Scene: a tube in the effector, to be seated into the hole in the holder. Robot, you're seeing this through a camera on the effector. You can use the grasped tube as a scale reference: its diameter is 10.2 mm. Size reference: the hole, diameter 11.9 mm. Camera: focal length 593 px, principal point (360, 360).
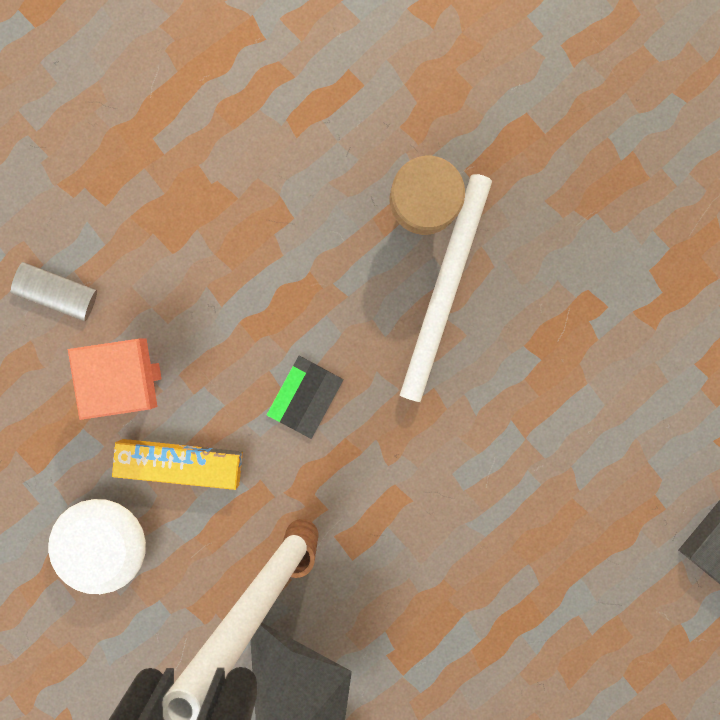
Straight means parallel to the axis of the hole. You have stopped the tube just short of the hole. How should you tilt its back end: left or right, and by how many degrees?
Right, 9°
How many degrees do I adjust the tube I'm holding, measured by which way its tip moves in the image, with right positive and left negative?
-9°
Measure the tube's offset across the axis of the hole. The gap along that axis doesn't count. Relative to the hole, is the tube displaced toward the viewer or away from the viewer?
Toward the viewer
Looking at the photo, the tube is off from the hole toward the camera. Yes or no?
Yes
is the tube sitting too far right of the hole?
no
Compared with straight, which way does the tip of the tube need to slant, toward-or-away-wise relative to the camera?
Away from the camera
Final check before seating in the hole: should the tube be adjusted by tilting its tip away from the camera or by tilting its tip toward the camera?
It should be adjusted by tilting its tip 3° away from the camera.
